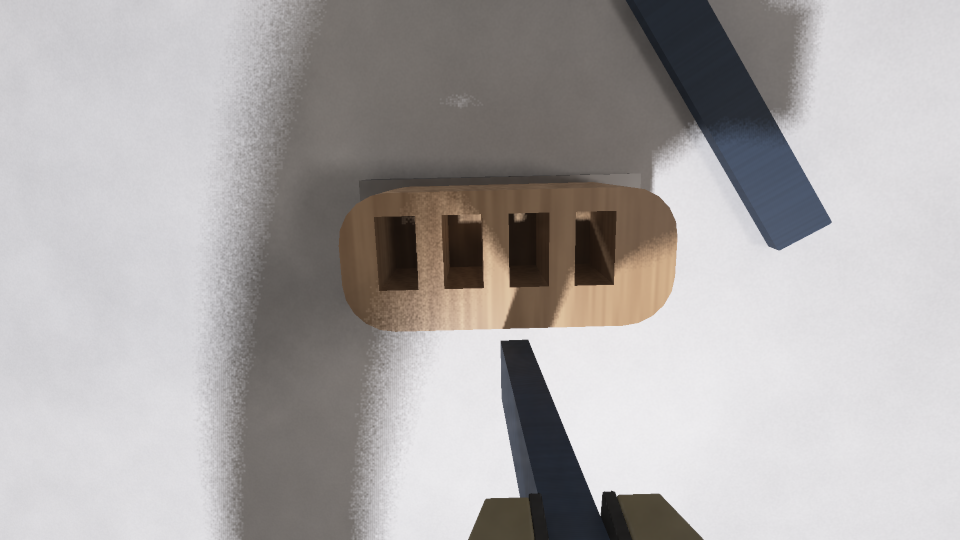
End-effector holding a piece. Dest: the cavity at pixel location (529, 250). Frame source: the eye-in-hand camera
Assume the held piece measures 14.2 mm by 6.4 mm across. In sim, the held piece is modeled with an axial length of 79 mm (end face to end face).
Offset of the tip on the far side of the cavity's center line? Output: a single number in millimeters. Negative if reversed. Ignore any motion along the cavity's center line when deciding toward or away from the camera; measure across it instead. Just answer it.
25.3
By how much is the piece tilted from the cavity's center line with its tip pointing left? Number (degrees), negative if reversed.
2
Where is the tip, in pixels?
x=514, y=368
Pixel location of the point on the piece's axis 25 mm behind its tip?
x=530, y=424
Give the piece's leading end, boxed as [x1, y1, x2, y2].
[500, 338, 528, 397]
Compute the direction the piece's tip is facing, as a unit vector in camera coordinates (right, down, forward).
[-0.04, -0.21, 0.98]
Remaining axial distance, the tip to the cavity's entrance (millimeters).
Unclear from nearly end-on: about 0 to 10 mm. A side view would settle it.
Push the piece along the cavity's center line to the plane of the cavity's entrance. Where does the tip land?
x=513, y=365
